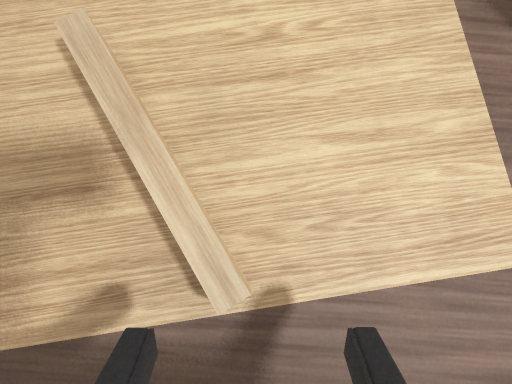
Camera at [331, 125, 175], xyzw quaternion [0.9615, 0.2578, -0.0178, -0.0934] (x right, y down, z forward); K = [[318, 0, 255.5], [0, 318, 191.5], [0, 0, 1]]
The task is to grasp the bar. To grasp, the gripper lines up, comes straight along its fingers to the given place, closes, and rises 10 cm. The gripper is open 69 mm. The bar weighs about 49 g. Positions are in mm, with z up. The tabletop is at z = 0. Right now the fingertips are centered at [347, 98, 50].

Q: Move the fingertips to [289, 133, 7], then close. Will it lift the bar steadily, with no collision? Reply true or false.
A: true

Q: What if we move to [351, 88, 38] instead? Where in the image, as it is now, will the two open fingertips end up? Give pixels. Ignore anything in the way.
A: [159, 361] and [334, 361]

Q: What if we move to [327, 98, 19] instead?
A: [139, 299] and [288, 299]
